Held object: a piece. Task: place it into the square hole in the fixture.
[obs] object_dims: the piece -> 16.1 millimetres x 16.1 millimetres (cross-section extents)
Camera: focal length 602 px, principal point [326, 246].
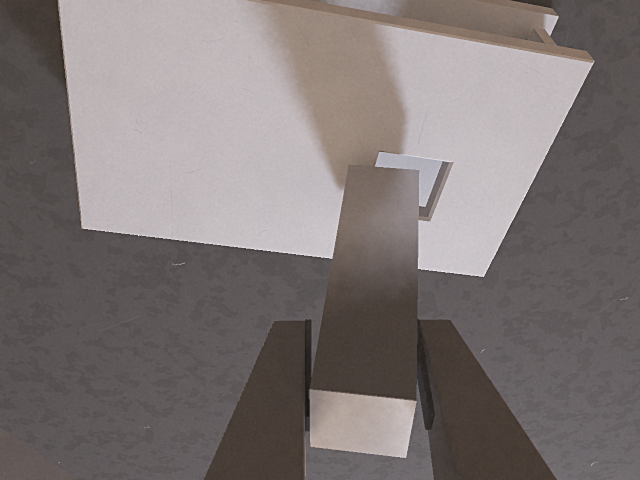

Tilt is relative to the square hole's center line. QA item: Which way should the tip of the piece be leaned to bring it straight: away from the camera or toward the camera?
The tip should be leaned 3° toward the camera.
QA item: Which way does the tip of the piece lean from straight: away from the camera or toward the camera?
The tip leans 3° away from the camera.
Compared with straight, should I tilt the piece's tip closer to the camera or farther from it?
Closer to the camera.
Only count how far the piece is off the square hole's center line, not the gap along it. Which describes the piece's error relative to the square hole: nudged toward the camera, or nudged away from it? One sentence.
It's nudged toward the camera.
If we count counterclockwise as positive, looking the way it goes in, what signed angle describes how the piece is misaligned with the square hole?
10°
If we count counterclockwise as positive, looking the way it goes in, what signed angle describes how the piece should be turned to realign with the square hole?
-10°
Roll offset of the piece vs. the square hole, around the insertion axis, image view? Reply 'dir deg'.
ccw 10
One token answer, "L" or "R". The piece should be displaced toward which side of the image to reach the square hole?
R
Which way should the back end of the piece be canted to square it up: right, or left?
It should be canted right.
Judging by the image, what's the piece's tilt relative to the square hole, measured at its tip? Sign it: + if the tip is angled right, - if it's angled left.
8°
